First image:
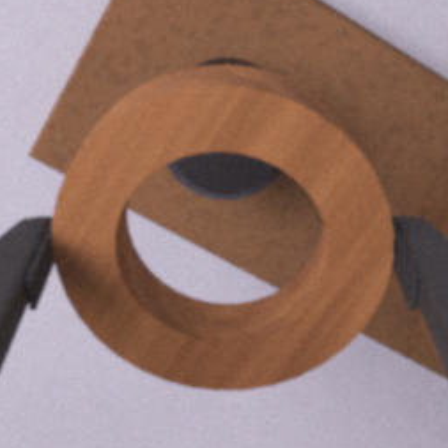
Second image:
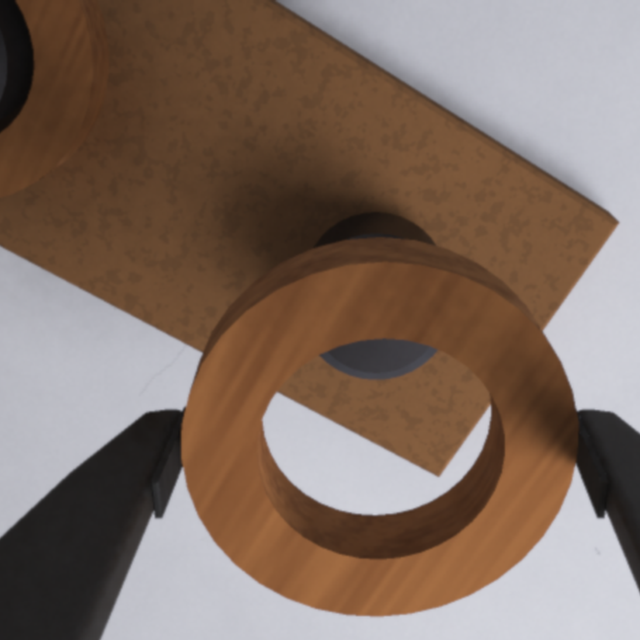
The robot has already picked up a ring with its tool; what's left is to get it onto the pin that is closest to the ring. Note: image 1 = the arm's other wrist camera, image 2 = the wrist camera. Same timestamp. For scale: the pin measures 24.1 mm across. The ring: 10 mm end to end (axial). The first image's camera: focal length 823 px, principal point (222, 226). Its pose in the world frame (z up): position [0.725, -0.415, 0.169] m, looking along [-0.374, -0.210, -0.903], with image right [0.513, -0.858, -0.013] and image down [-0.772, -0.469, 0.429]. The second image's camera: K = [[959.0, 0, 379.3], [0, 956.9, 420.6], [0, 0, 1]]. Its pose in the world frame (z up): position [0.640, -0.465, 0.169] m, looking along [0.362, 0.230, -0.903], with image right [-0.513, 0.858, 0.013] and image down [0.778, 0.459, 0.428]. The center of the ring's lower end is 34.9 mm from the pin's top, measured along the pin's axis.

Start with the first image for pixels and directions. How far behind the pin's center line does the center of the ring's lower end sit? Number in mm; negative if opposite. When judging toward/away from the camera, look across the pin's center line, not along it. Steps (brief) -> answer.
The first image: leading end at (225, 218), pin at (225, 144)
The second image: leading end at (377, 416), pin at (376, 313)
Let g be the gap along the axis, d the offset away from the first image's camera, and s the offset to the right in the first image
s ≈ 0.3 mm
In the first image it looks 10.6 mm out along the axis: 0.34 g + 0.94 d = 10.6
In the second image it looks 12.5 mm out along the axis: 0.32 g - 0.94 d - 0.05 s = 12.5
Solving: g = 35.0 mm, d = -1.4 mm
Answer: -1.4

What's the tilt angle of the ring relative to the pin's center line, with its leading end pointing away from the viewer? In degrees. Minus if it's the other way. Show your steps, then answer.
If it were straight, the ring would be seen about 25° from end-on
It's seen about 25° from end-on
Its rear end leans 25 - 25 = 0°
Answer: 0

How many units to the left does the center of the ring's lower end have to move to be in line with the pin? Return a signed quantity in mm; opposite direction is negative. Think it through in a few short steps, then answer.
Leading end at (225, 218), pin at (225, 144)
Gap along the axis ≈ 34.9 mm
Pushed straight on, it lands at (227, 137)
Its miss has a component of 1.4 px to the right
Scale that way ≈ 5.53 px/mm
Offset = 1.4 / 5.53 = 0.3 mm
Answer: 0.3
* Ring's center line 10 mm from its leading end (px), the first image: (221, 250)
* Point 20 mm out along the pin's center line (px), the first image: (224, 186)
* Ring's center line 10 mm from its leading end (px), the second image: (381, 453)
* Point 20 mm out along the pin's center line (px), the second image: (378, 361)
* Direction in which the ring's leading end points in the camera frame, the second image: [-0.05, -0.43, 0.90]
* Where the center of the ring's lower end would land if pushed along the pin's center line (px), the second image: (374, 321)
